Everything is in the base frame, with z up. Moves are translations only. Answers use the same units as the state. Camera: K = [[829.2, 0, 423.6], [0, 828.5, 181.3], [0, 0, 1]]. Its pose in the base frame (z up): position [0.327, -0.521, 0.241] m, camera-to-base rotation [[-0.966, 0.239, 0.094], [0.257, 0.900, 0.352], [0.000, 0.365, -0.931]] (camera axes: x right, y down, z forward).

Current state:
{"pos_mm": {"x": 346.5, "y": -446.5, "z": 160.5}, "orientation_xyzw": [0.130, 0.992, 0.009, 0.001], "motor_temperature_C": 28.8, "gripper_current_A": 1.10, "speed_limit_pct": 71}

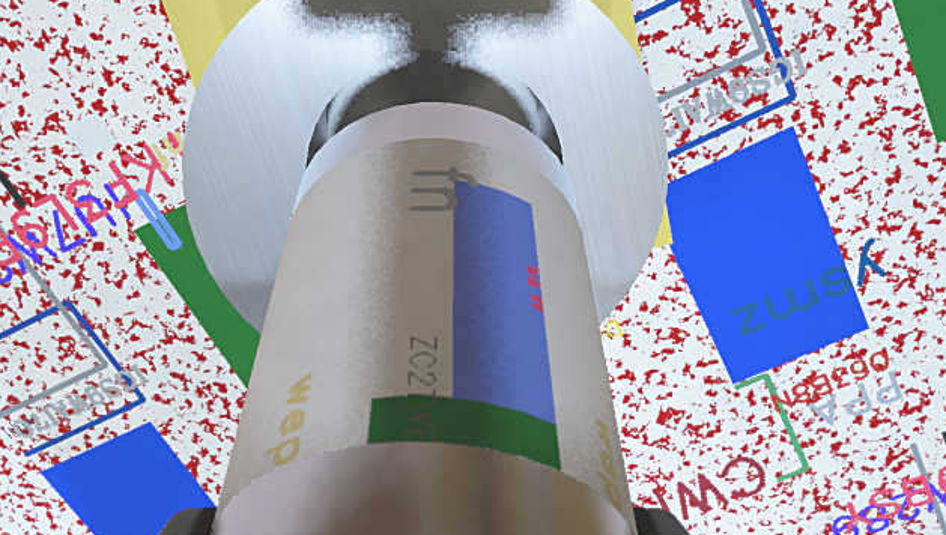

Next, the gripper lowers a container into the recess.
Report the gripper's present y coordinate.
-446.5
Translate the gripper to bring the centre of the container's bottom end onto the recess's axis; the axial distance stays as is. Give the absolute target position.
{"x": 346.6, "y": -446.1, "z": 160.5}
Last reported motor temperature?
28.8 C
